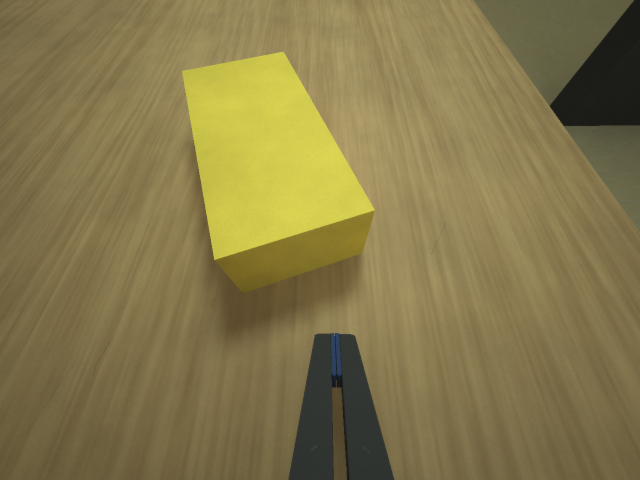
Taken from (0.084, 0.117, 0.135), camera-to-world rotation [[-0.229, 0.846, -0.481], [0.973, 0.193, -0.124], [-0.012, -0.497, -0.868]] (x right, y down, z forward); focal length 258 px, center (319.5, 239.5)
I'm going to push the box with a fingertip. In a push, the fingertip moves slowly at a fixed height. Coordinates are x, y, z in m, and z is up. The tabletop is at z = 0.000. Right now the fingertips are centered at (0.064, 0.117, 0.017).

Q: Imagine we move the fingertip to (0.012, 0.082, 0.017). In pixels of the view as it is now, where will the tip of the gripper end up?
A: (291, 224)

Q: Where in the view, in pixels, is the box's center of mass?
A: (266, 155)

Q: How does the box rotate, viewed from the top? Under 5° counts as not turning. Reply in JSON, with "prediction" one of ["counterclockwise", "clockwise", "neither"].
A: {"prediction": "neither"}

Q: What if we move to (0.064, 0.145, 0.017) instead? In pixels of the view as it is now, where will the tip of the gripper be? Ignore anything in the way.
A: (399, 354)

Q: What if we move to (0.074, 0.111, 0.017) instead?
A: (314, 359)
